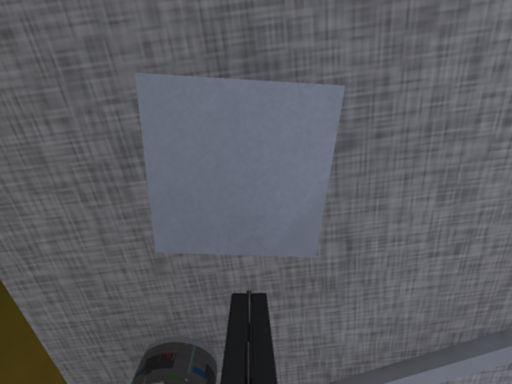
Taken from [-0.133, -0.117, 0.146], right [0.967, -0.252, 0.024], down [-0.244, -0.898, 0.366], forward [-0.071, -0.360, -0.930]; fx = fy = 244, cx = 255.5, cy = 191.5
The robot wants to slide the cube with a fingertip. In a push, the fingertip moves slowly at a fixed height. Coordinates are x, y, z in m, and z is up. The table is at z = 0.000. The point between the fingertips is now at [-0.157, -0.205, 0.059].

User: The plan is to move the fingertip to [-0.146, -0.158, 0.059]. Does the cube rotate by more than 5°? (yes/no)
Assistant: no
